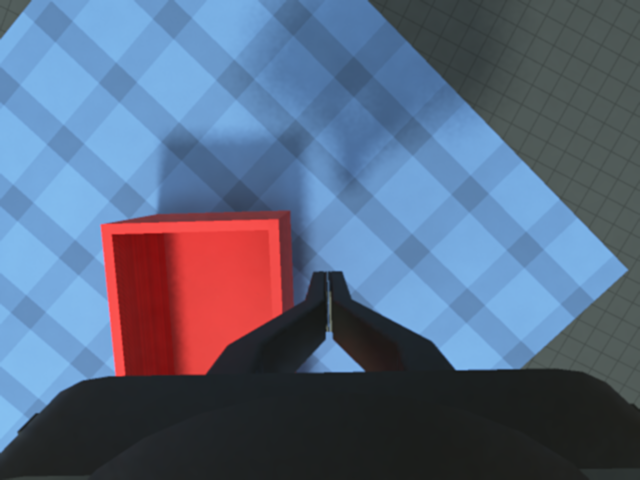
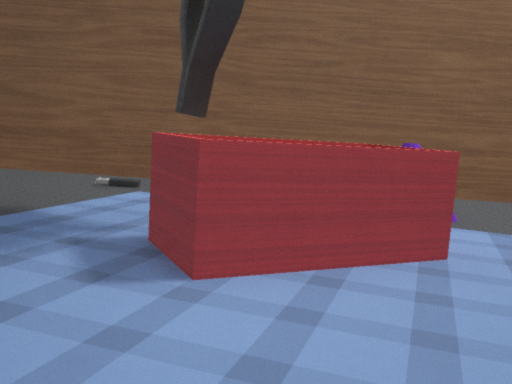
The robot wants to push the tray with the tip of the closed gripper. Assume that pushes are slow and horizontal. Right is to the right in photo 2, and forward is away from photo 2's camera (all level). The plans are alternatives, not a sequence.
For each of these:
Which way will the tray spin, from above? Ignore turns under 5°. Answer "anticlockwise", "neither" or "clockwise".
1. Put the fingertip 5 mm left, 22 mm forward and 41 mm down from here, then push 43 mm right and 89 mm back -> anticlockwise
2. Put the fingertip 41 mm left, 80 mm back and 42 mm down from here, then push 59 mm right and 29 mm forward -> neither
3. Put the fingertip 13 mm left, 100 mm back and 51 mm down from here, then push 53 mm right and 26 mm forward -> anticlockwise
